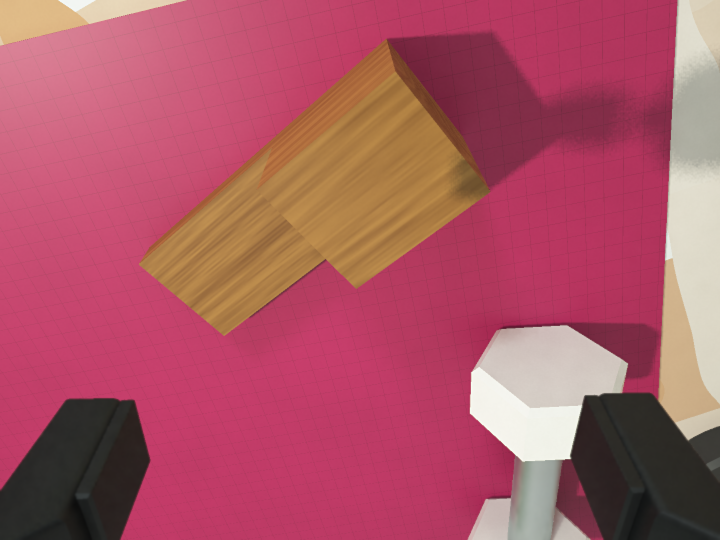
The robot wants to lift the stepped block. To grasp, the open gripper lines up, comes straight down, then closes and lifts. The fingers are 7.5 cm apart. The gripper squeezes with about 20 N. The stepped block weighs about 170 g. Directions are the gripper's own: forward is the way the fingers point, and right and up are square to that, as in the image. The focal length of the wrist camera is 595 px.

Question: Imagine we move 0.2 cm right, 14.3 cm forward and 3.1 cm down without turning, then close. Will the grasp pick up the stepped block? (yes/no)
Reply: no

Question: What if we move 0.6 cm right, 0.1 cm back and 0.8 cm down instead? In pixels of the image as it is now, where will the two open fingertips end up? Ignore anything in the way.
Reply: (186, 466) and (605, 462)

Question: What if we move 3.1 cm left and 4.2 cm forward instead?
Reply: (68, 299) and (388, 296)

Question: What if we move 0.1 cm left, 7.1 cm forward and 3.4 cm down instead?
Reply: (231, 339) and (477, 336)

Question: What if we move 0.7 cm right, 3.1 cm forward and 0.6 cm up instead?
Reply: (217, 302) and (568, 299)

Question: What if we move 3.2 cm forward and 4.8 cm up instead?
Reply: (148, 102) and (565, 98)

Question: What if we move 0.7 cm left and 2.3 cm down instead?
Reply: (129, 517) and (517, 513)

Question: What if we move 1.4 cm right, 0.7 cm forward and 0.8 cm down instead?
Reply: (234, 431) and (626, 427)
